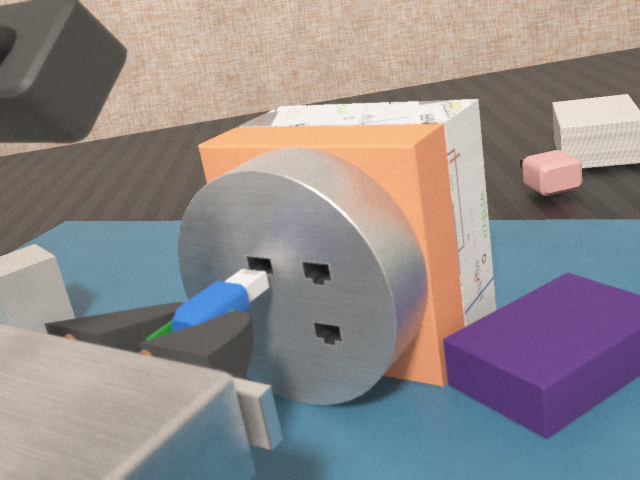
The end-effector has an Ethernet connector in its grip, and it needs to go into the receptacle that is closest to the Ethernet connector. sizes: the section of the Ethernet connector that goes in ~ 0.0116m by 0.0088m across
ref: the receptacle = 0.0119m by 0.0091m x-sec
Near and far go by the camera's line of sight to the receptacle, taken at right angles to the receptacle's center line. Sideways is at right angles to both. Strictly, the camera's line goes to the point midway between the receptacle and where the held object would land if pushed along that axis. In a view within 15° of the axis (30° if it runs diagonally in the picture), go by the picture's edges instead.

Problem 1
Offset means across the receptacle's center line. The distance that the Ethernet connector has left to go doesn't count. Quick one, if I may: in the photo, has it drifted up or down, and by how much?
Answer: Down, 3 mm

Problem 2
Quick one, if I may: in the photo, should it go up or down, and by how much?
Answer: Up, 3 mm

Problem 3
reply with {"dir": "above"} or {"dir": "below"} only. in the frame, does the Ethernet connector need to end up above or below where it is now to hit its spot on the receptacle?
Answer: {"dir": "above"}

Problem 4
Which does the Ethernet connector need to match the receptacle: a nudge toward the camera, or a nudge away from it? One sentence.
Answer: It needs a nudge toward the camera.
